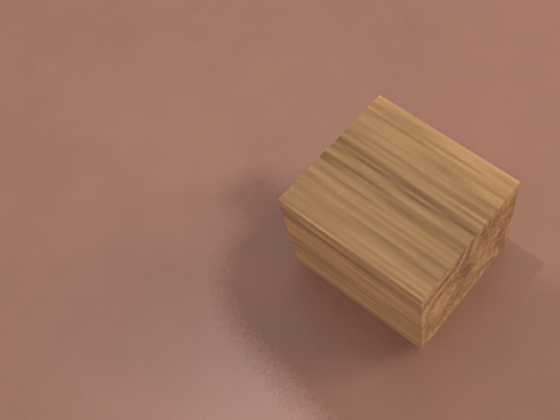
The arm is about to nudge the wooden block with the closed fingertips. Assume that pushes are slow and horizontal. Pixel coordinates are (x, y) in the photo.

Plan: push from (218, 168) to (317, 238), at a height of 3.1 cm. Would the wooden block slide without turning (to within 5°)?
No
